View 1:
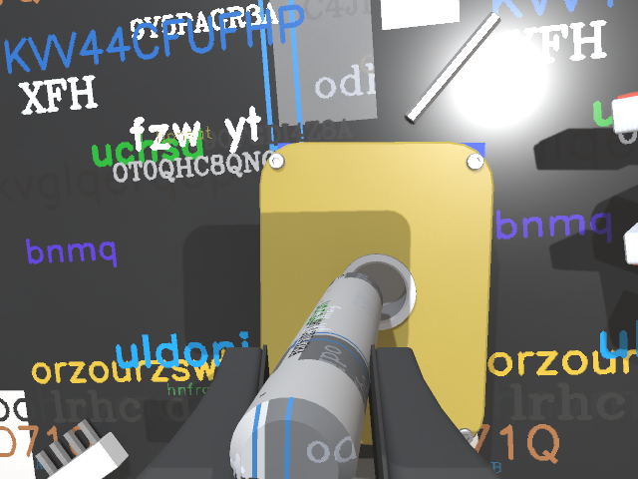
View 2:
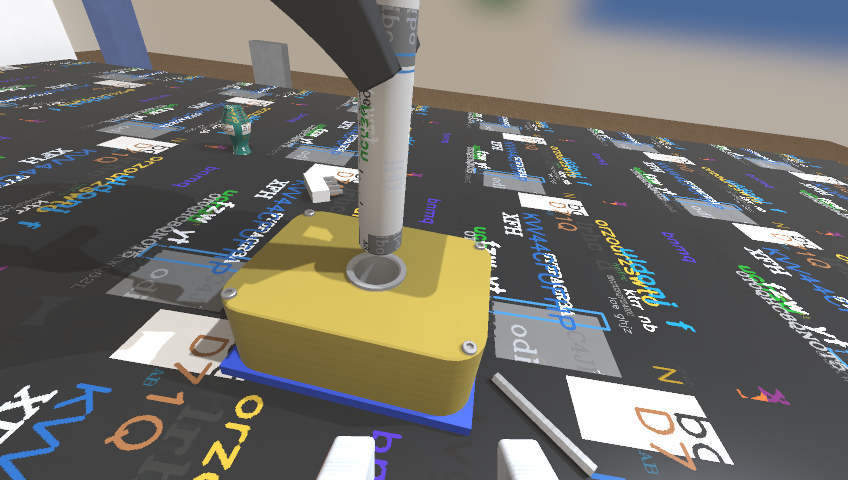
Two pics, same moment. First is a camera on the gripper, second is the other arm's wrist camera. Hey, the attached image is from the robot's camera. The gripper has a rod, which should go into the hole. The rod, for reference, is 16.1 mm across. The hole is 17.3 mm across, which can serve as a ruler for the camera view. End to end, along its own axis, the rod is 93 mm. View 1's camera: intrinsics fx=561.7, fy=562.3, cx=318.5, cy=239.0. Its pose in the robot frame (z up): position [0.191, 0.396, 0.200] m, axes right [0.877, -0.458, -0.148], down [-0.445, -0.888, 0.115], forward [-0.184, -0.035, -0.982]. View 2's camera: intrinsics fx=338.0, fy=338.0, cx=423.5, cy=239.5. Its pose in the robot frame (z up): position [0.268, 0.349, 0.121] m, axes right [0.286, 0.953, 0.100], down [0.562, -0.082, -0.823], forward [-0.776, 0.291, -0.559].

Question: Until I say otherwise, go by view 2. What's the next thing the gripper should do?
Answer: Shift the rod 0.1 cm left and 0.6 cm towards the camera. Then slide it straight in.
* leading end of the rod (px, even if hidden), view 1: [354, 299]
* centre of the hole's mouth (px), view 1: [376, 292]
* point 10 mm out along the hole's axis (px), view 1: [375, 300]
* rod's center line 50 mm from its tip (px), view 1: [332, 354]
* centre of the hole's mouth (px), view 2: [376, 268]
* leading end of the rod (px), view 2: [380, 246]
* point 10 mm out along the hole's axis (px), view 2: [377, 247]
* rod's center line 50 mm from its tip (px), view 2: [384, 112]
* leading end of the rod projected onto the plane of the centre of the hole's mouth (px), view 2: [379, 259]
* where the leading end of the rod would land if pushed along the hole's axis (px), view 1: [356, 294]
